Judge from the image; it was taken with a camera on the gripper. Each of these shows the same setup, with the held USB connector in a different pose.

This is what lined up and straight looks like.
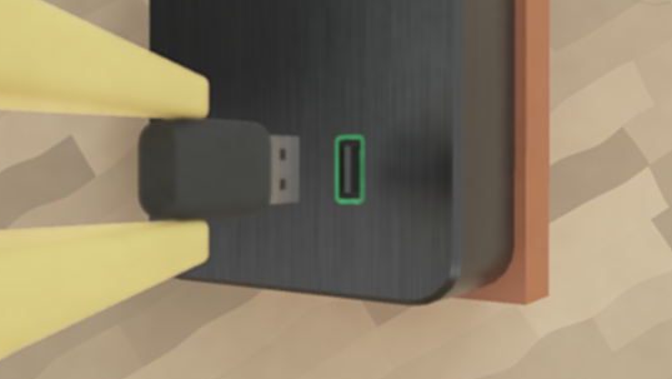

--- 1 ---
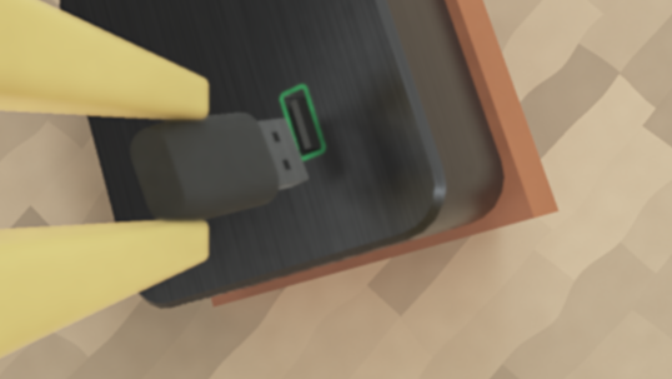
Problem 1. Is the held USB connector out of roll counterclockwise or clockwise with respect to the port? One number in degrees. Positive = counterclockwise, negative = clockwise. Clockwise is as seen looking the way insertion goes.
2.4
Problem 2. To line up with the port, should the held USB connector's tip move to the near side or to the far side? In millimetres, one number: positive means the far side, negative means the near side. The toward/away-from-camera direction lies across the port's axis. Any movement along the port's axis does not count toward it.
2
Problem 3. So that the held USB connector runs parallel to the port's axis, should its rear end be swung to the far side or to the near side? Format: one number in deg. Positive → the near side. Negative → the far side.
-0.1
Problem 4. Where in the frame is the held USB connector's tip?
(288, 152)
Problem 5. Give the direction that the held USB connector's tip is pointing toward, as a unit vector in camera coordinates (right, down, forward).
[0.65, -0.11, 0.75]

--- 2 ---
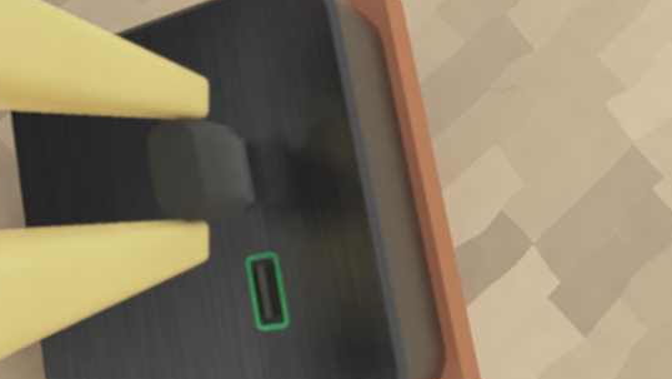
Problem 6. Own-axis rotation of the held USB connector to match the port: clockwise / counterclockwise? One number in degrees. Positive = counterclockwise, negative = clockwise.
0.7
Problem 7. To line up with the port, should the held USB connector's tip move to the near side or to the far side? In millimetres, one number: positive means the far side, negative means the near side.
-5
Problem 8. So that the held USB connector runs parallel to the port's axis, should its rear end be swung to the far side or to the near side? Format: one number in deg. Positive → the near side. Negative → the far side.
-10.6
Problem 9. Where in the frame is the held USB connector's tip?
(238, 172)
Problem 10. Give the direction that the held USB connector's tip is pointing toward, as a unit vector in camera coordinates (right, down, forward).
[0.34, 0.01, 0.94]

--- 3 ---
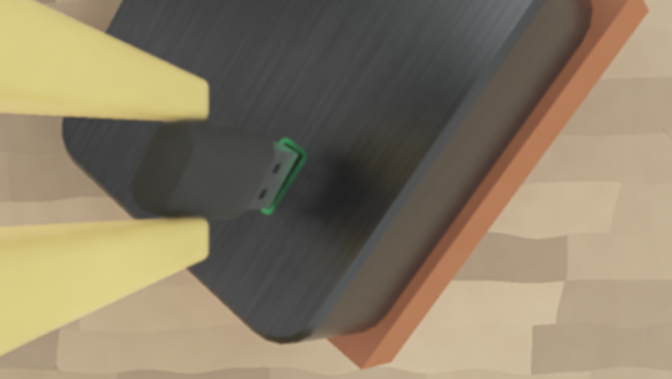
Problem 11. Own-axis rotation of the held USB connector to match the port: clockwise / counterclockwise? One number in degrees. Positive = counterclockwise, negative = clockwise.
-3.8
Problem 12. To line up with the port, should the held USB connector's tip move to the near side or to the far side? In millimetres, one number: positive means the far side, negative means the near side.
0
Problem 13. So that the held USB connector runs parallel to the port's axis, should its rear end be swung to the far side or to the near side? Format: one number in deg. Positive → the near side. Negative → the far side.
-2.9
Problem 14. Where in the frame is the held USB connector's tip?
(274, 176)
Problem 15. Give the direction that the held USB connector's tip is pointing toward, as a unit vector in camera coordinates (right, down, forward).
[0.57, 0.03, 0.82]

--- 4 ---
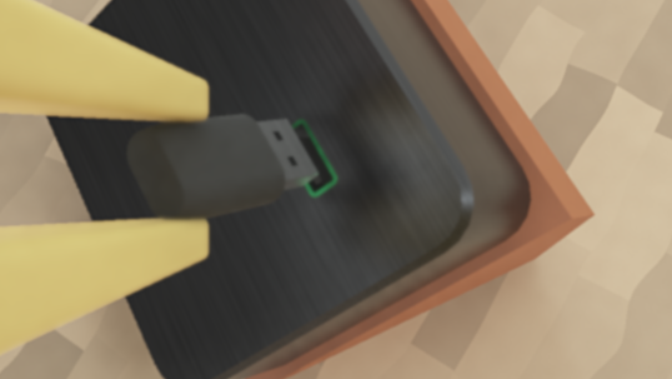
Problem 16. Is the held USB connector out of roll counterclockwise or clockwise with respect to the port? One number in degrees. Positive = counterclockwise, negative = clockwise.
-1.1
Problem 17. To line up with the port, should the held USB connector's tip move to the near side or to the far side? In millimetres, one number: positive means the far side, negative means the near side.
-1
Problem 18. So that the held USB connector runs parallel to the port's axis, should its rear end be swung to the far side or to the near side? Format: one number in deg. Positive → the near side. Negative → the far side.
2.7
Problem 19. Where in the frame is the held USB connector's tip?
(294, 152)
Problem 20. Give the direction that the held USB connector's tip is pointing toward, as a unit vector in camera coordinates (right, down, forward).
[0.69, -0.11, 0.72]
